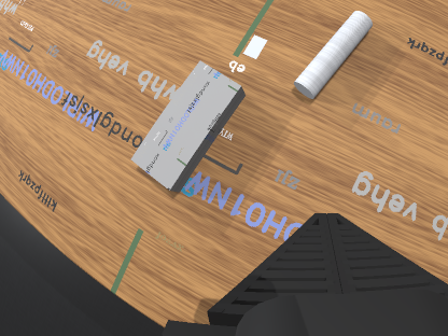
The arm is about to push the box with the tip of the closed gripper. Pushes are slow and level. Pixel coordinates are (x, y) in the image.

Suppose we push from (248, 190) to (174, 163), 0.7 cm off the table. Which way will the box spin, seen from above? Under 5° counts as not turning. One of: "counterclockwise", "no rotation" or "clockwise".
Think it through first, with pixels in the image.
In the image, it goes mostly left.
The center of mass is at (188, 126).
The push's line passes below the center of mass.
Pushing left, below the center of mass, turns it clockwise.
Answer: clockwise
